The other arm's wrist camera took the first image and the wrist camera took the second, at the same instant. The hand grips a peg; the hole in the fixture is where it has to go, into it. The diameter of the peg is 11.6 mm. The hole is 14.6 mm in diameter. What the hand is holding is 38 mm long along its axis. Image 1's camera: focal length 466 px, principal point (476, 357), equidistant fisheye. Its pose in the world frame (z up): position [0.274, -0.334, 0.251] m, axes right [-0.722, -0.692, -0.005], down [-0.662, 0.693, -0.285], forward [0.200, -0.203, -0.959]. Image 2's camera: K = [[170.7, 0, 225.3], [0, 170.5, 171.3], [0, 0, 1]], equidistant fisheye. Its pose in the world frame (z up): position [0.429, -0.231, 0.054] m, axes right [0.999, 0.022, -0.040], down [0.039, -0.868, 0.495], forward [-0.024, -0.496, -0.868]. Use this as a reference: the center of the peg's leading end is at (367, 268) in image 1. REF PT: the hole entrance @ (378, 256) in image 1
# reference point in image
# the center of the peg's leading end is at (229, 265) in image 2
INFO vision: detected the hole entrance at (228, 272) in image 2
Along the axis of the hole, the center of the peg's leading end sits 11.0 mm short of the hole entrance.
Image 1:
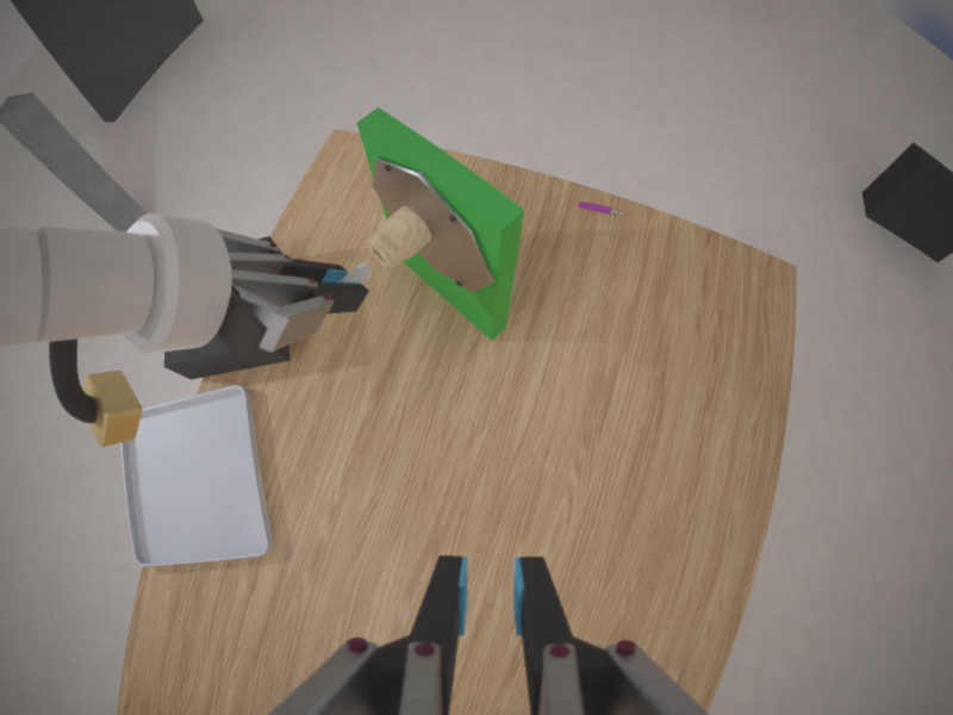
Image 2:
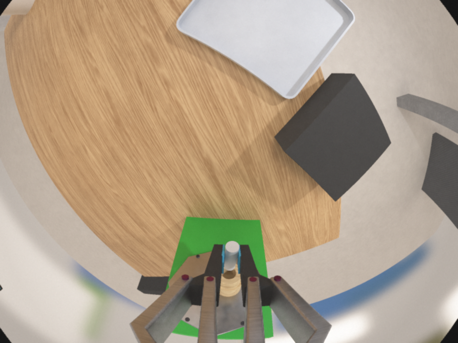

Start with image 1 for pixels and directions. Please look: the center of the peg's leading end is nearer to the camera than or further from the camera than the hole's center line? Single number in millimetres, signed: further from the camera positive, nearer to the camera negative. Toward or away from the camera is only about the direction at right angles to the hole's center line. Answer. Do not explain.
2.6
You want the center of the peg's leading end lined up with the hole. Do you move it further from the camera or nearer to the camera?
Nearer
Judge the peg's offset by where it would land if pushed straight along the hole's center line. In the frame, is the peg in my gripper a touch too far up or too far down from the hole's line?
down
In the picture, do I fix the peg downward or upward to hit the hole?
Fix it upward in the picture.
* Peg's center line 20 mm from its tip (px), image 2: (230, 256)
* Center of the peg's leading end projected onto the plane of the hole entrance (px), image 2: (229, 270)
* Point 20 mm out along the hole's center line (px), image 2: (229, 263)
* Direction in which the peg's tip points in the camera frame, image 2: [-0.05, 0.84, 0.54]
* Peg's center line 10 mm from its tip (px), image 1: (356, 277)
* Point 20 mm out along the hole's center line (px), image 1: (357, 275)
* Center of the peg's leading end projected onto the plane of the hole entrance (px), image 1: (379, 258)
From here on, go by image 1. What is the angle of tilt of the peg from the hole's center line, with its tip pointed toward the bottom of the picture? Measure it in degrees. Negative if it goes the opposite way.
3
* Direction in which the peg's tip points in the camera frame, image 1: [0.71, -0.66, 0.25]
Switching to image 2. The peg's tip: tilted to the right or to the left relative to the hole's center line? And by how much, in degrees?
Left, 2°
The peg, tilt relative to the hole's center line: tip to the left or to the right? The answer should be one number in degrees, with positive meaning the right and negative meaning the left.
-2
